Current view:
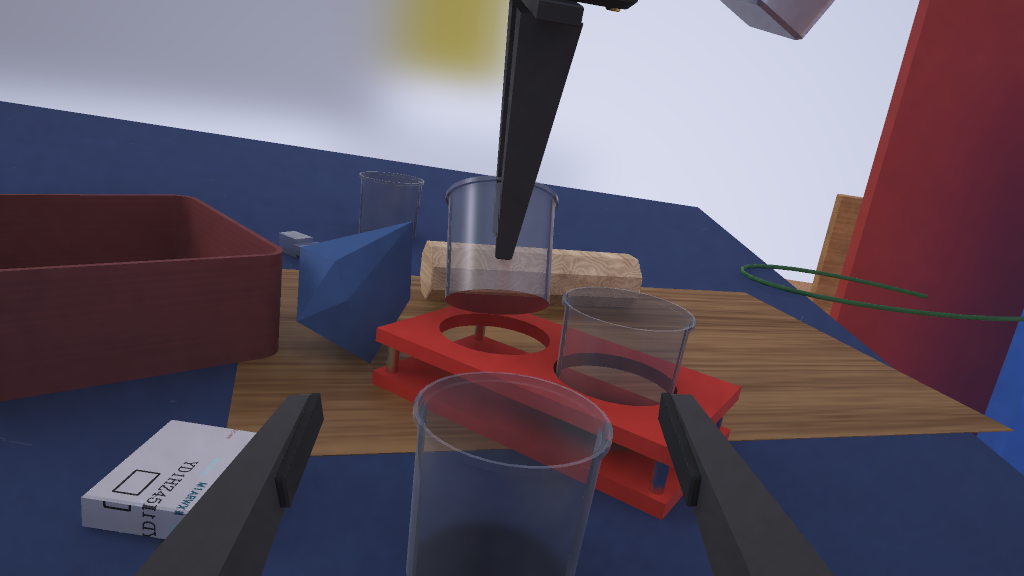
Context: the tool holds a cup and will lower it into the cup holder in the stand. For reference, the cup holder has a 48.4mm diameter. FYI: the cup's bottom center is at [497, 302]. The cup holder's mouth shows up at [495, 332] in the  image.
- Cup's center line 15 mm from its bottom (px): [498, 269]
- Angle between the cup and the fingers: 43°
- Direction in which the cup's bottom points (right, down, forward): [-0.04, 0.96, -0.26]
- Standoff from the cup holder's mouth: 13 mm
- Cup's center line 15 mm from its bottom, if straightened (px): [501, 269]
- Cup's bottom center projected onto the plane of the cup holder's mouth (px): [493, 330]
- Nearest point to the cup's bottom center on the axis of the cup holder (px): [499, 304]
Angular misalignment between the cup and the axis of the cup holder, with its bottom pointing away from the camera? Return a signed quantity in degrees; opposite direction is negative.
-31
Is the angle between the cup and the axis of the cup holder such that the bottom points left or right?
Right
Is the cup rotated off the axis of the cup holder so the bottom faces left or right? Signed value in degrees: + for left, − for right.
-5
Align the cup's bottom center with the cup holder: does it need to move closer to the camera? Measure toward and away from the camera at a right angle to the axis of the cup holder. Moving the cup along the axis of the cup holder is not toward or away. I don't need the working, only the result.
Yes
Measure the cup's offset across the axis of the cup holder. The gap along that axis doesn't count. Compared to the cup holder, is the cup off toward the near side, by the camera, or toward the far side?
Toward the far side, 2 mm.
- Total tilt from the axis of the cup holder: 32°
